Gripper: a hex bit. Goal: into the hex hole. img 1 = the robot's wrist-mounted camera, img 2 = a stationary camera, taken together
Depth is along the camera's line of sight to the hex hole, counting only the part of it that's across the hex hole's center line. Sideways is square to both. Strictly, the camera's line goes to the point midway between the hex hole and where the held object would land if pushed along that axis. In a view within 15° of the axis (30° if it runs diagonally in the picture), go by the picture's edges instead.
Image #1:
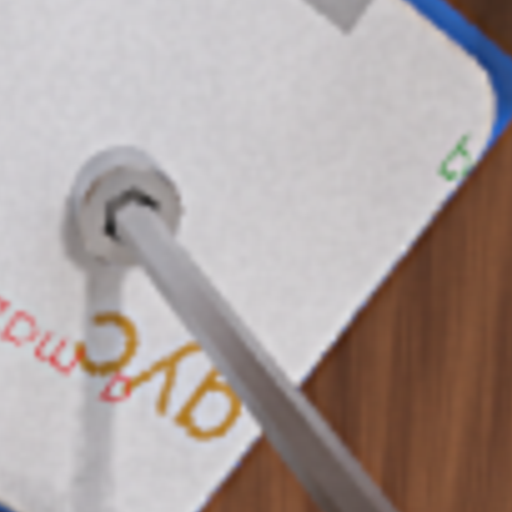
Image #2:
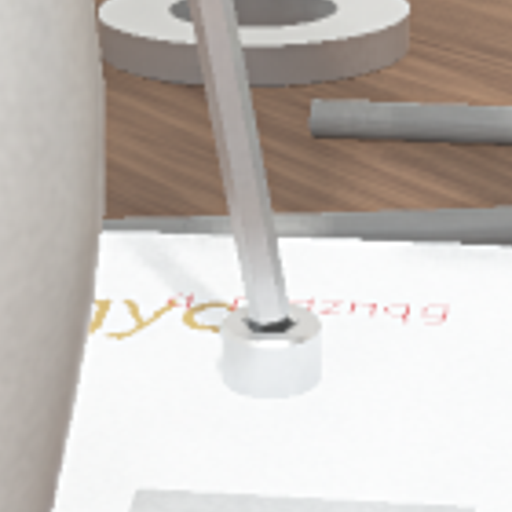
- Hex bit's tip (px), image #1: [132, 220]
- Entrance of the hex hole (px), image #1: [131, 218]
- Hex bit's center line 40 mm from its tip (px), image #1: [328, 472]
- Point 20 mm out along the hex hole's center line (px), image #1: [184, 307]
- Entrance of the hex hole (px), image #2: [271, 321]
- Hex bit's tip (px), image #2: [270, 317]
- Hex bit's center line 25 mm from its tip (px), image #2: [218, 42]
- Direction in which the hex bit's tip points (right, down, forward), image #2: [0.20, 0.87, 0.45]
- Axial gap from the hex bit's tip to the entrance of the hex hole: 0.4 mm
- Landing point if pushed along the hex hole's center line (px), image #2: [270, 321]
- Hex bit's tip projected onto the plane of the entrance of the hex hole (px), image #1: [131, 218]
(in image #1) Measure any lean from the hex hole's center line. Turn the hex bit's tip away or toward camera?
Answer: away
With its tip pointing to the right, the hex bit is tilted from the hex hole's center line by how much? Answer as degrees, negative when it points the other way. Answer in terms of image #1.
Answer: -3.5
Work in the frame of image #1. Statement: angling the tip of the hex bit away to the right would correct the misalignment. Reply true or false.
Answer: true
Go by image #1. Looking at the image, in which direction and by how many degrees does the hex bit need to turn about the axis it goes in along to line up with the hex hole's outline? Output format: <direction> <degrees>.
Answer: clockwise 12.0
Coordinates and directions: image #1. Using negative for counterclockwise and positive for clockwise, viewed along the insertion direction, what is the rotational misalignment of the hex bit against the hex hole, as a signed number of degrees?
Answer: -12.0°
